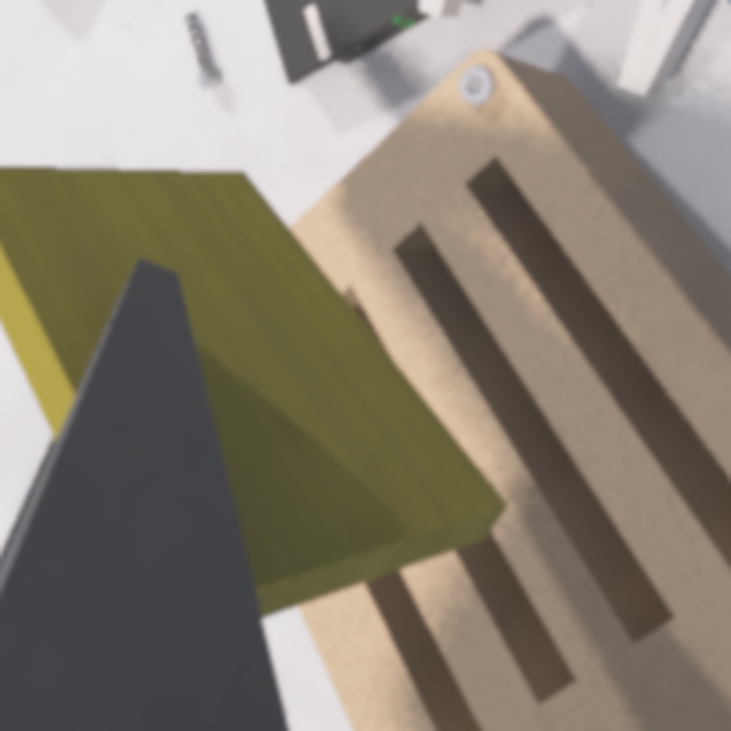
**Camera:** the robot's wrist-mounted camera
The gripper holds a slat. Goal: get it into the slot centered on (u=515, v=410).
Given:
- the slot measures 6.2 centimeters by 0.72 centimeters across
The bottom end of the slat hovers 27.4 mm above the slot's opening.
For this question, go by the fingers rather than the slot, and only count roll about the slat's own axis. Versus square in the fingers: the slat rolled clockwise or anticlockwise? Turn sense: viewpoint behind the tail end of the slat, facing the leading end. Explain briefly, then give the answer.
Across its leading end, its midline runs from [237, 185] to [497, 522]
Square in the fingers, that would run from [234, 192] to [502, 515]
So it's rolled about 2° clockwise
=> Clockwise
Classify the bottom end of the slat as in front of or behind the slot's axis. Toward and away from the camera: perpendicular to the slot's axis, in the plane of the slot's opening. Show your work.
Leading end at [348, 330], slot at [515, 410]
Gap along the axis ≈ 27.4 mm
Pushed straight in, it lands at [447, 325]
Its miss has a component of 52.9 px away from the viewer
Scale that way ≈ 5.82 px/mm
Offset = 52.9 / 5.82 = 9.1 mm
=> Behind
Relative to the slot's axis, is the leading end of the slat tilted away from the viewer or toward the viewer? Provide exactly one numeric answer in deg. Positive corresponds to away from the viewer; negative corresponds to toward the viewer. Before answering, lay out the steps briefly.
If it were straight, the slat would be seen about 35° from end-on
It's seen about 42° from end-on
Its tail end leans 42 - 35 = 7° away from the viewer, so its leading end points toward the viewer
=> -7
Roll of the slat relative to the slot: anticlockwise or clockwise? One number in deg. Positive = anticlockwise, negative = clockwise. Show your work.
Across its leading end, its midline runs from [237, 185] to [497, 522]
Matched to the slot, that would run from [256, 157] to [467, 553]
So it's rolled about 12° anticlockwise
=> 12
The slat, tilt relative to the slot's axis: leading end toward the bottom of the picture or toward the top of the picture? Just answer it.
Up
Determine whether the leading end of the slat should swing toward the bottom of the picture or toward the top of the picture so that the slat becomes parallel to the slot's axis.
Down
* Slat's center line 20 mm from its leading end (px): [242, 343]
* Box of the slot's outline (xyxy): [391, 222, 675, 644]
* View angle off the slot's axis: 27°
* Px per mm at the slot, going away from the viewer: 6.1
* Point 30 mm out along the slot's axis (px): [408, 429]
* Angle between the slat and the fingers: 54°
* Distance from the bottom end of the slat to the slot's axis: 15.8 mm
